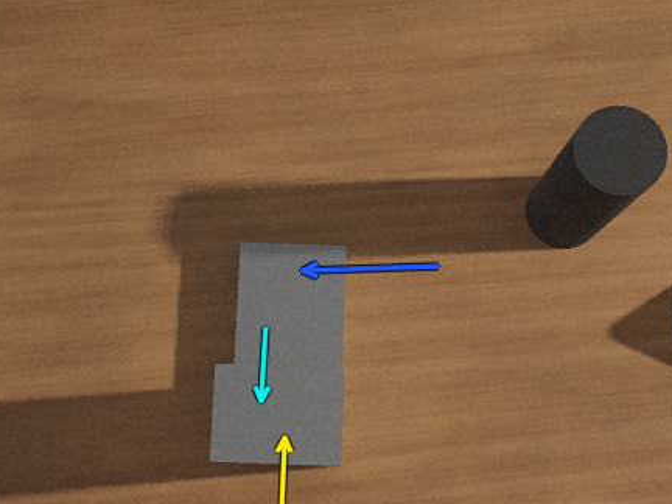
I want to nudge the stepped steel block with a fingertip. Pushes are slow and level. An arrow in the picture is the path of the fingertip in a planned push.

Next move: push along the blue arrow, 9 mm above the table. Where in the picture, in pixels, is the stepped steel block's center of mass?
(285, 393)

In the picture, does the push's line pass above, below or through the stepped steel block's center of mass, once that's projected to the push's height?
Above it

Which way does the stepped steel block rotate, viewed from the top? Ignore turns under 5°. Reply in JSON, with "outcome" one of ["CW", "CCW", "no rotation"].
{"outcome": "CCW"}
